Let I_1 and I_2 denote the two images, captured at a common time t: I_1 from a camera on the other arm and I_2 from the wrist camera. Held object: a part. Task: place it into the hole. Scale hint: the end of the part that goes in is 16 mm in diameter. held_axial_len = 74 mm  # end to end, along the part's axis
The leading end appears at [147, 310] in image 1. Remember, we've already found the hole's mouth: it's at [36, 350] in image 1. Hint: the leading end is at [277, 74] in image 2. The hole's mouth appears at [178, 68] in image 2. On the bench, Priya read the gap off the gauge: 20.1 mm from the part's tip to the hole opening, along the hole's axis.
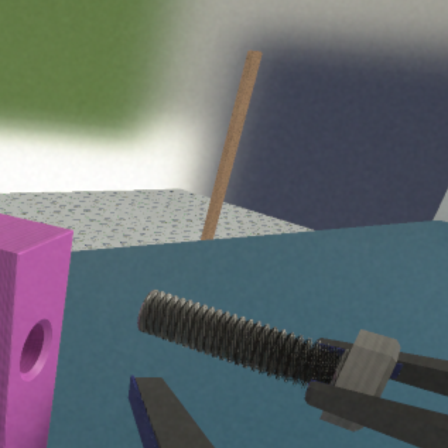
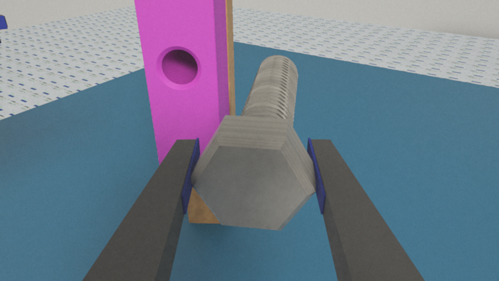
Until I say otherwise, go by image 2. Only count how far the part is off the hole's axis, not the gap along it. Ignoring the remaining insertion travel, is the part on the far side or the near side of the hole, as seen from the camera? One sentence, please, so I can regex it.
It is on the near side.
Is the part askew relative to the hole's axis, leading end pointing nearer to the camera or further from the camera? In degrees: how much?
2.2° nearer
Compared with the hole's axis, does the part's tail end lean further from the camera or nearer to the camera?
further
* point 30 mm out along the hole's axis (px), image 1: [127, 381]
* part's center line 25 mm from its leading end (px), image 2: [271, 100]
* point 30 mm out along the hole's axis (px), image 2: [162, 95]
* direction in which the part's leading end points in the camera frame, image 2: [0.14, -0.51, 0.85]
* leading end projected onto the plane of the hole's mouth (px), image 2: [276, 58]
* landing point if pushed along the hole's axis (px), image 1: [95, 295]
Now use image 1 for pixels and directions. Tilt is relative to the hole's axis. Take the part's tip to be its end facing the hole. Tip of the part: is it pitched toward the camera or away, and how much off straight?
Away, 5.6°
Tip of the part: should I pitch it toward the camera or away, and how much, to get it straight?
Toward, 5.6°
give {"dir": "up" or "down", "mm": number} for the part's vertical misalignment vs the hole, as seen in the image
{"dir": "up", "mm": 23}
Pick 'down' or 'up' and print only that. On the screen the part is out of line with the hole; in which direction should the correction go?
down
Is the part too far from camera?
Yes
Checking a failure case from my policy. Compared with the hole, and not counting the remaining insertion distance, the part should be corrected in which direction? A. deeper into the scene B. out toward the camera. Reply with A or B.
B
